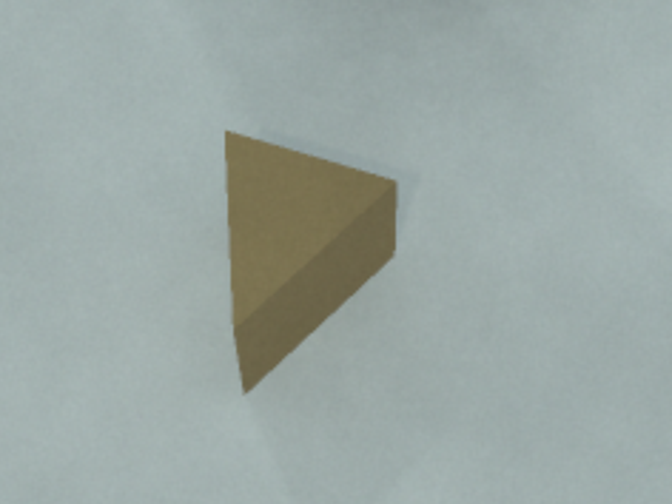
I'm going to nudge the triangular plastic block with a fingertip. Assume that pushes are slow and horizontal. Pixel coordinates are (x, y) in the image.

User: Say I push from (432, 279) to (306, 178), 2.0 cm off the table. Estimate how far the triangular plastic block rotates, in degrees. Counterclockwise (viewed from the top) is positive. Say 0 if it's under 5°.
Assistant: 58
